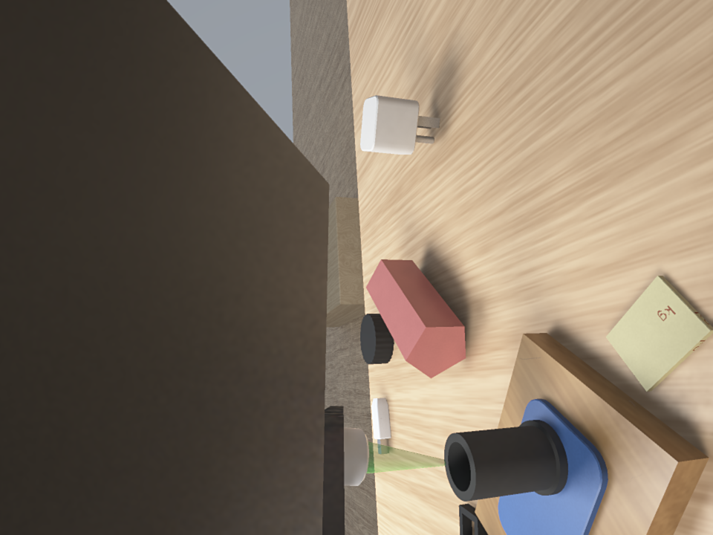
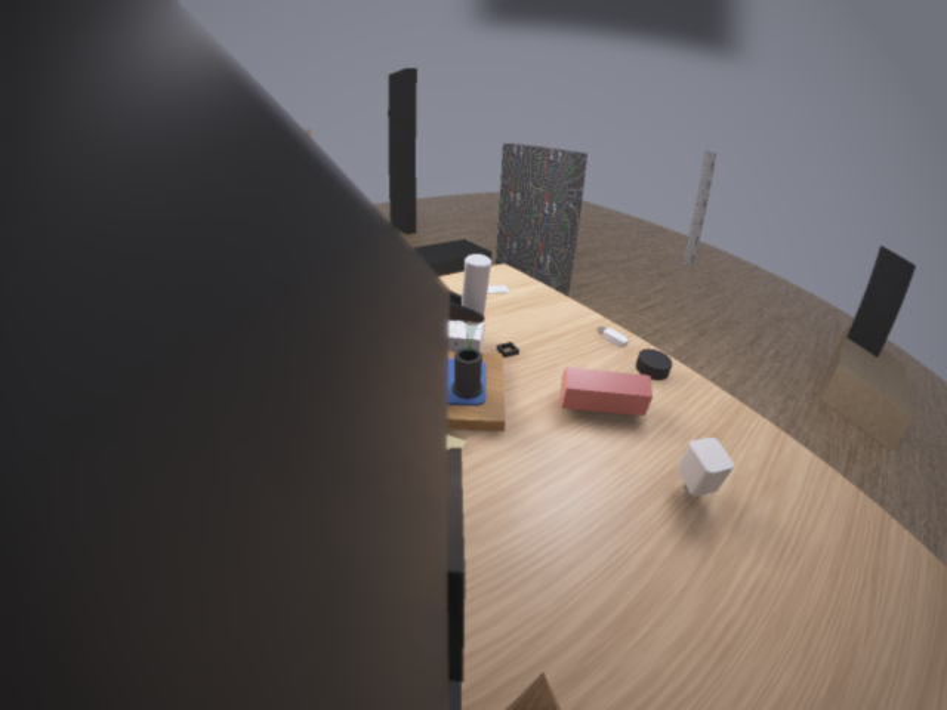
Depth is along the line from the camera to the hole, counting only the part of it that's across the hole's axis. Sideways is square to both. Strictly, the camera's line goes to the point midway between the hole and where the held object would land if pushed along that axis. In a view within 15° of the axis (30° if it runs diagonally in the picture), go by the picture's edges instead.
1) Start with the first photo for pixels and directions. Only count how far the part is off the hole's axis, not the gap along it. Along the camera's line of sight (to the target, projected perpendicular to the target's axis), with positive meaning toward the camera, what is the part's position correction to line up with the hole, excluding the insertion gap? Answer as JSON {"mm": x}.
{"mm": -2}

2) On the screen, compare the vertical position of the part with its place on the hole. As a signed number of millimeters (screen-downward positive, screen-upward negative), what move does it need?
+2 mm

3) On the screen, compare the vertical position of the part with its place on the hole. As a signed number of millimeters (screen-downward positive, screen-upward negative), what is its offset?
-2 mm

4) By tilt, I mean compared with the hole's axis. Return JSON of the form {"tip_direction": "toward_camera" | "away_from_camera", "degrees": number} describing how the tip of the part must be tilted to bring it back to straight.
{"tip_direction": "toward_camera", "degrees": 4}

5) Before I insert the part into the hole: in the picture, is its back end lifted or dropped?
Lifted

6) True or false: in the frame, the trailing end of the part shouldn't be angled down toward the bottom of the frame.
False
